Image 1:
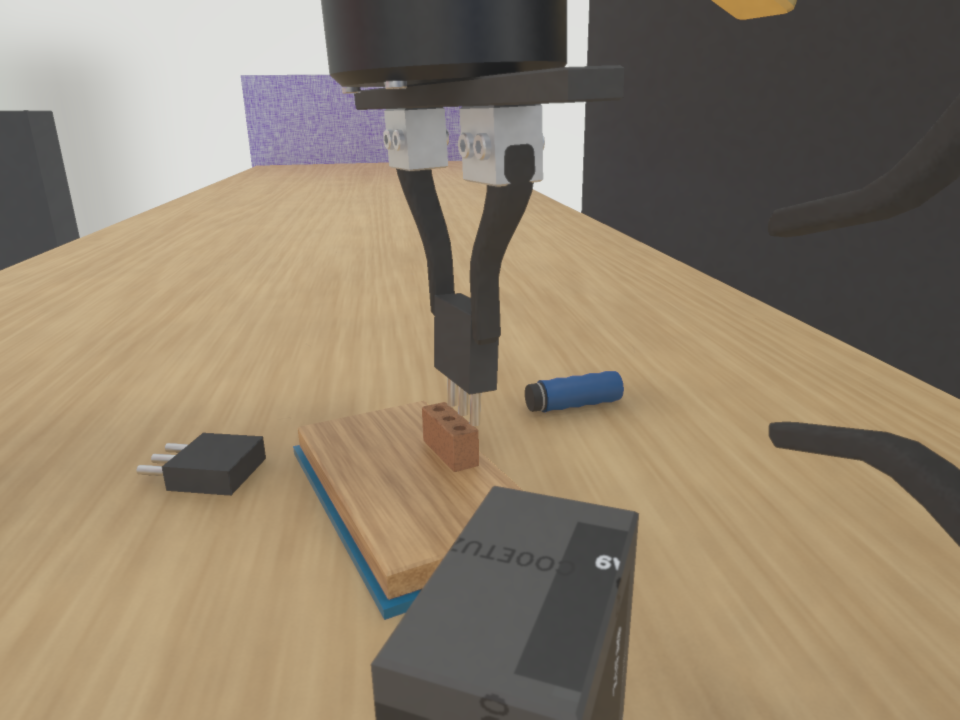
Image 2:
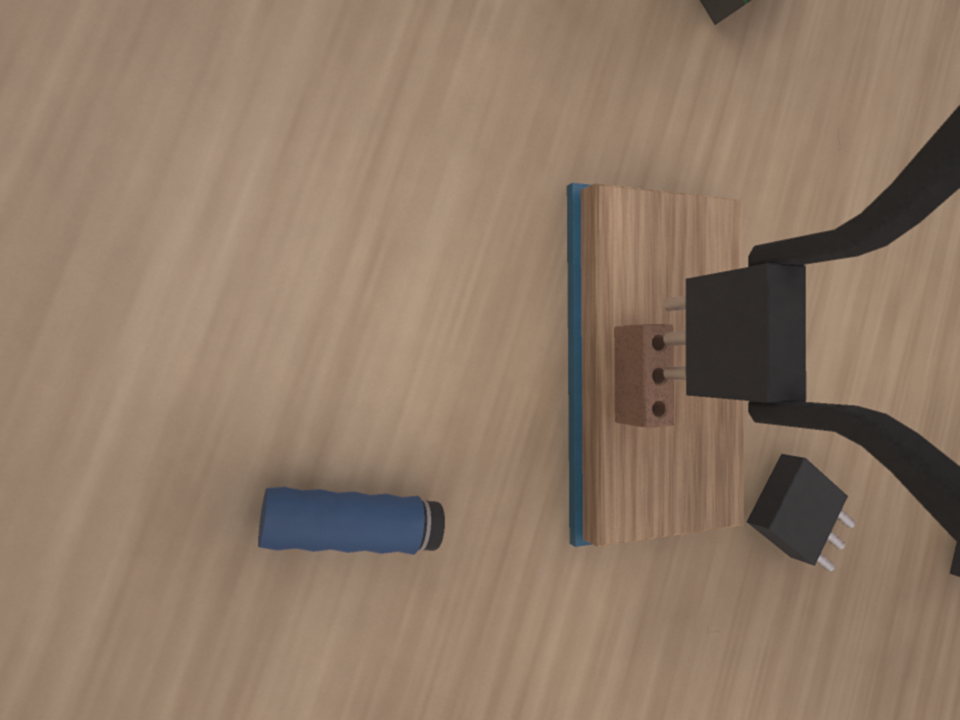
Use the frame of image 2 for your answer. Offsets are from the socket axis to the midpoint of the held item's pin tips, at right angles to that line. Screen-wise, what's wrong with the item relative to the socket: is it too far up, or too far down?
It's too far up on the screen.
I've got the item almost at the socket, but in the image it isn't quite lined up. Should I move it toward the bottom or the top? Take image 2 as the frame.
bottom
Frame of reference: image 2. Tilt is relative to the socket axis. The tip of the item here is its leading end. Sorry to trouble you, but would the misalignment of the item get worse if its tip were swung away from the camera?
Yes
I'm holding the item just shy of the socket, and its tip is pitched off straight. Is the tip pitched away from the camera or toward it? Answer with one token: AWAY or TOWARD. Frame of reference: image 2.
AWAY
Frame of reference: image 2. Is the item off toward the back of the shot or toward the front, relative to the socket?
Toward the front
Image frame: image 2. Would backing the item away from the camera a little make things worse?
No
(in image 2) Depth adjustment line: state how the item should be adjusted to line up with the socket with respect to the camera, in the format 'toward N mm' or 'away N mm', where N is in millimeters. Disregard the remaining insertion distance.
away 1.0 mm
